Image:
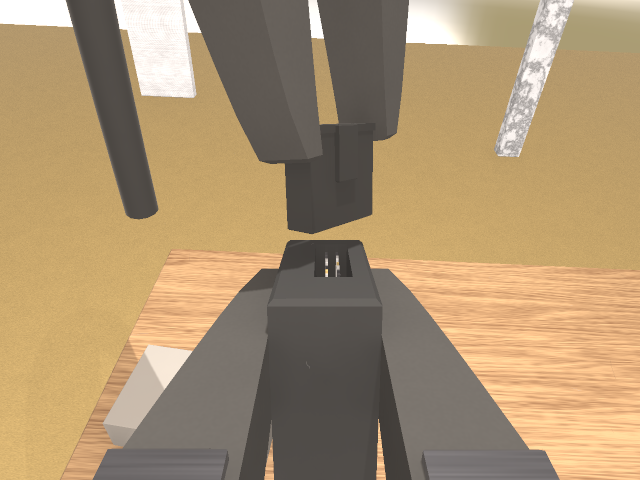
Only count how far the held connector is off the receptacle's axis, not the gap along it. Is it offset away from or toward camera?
Away
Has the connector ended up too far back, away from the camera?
Yes
